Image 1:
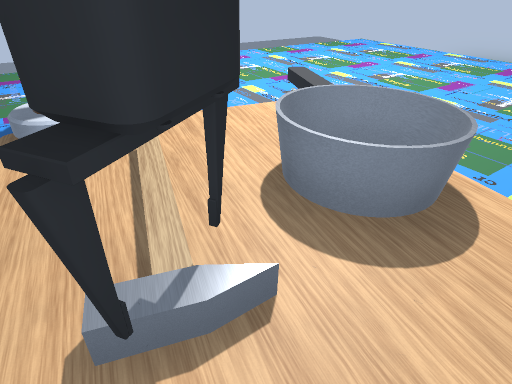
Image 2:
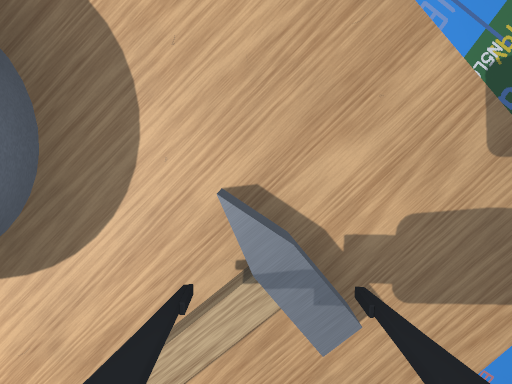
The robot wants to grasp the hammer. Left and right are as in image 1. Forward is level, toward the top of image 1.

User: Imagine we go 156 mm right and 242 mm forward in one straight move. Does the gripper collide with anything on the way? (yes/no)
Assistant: yes
